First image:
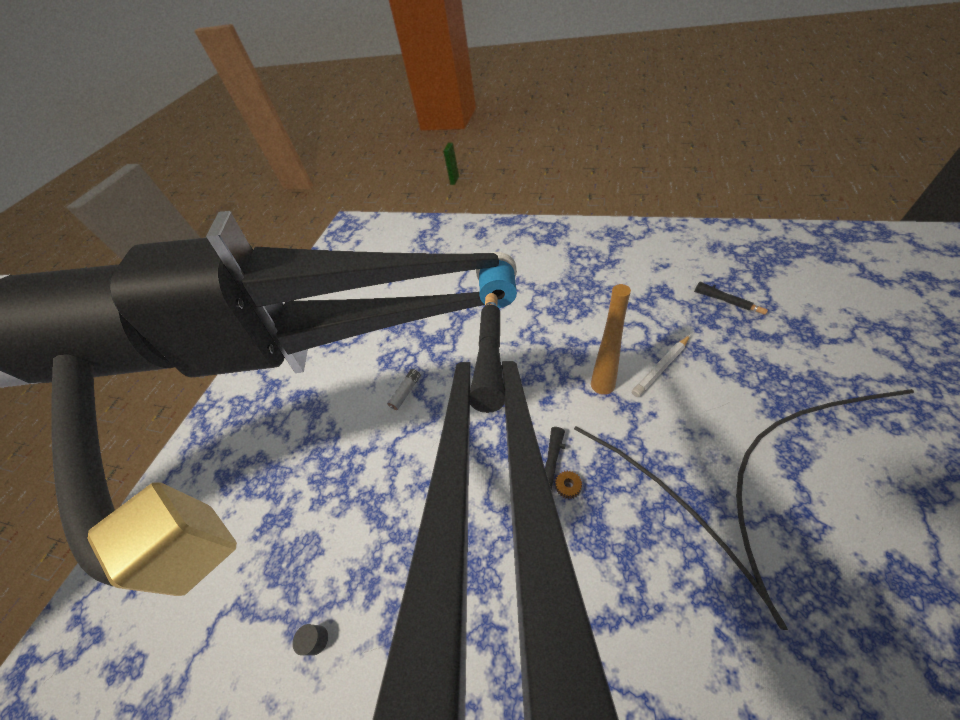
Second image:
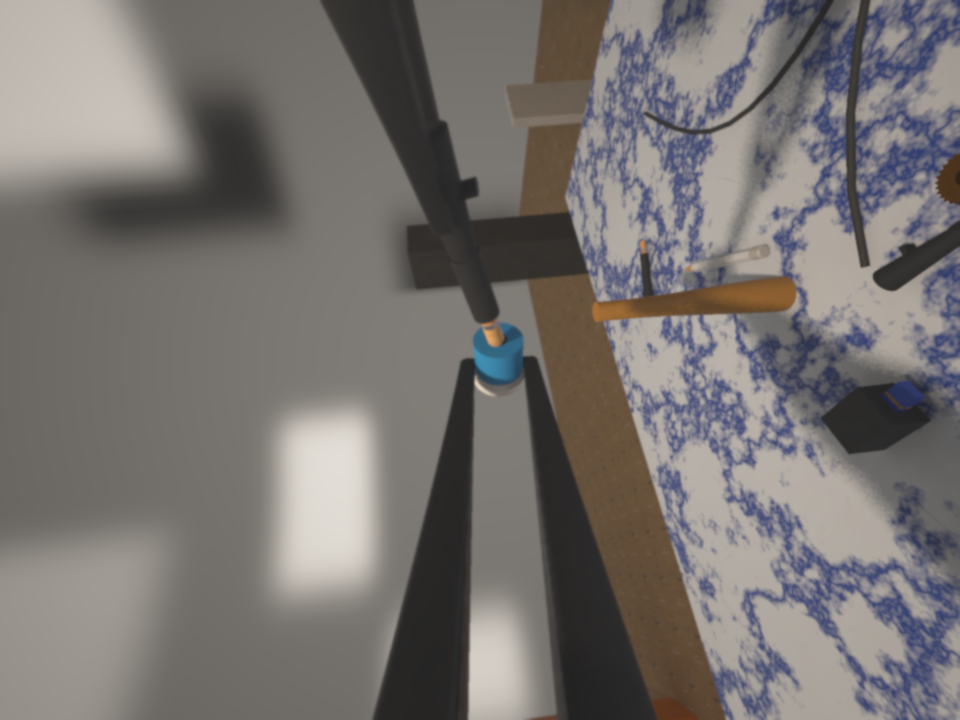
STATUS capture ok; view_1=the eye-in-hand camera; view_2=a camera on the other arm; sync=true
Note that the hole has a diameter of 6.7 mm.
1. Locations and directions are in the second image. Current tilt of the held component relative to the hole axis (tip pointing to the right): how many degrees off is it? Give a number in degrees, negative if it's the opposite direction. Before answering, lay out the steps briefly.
Tip at (496, 341)
50 mm back along its center line: (456, 233)
If it were straight, that would be at (491, 222)
The difference has a component of 35.4 px to the left
At about 3.38 px/mm, that's 35.4 / 3.38 = 10.5 mm
Its tail end leans asin(10.5 / 50) = 12° that way, so its tip points to the right
Answer: 12
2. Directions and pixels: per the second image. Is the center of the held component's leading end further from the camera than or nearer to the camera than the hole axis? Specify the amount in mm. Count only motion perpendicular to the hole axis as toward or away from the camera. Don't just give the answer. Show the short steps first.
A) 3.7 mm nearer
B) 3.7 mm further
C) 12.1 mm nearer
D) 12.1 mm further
The second image: tip at (496, 341), hole at (498, 339)
The first image: tip at (491, 297), hole at (498, 294)
Let g be the gap along the axis, d the offset away from the second image's camera, and s the offset to the right in the second image
s ≈ -0.5 mm
In the second image it looks -0.9 mm out along the axis: 0.71 g + 0.7 d = -0.9
In the first image it looks -3.7 mm across the axis (right is positive): 1.0 d - 0.07 s = -3.7
Solving: g = 2.4 mm, d = -3.7 mm
Answer: A
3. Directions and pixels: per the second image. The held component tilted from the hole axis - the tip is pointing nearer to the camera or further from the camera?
further
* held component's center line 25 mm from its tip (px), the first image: (490, 323)
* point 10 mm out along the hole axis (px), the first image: (499, 307)
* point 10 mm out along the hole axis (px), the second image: (497, 320)
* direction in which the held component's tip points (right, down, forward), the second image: [0.27, 0.60, 0.75]
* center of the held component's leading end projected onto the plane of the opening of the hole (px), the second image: (497, 346)
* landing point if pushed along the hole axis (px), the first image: (491, 294)
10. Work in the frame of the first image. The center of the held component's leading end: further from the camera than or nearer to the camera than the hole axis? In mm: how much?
0.7 mm nearer
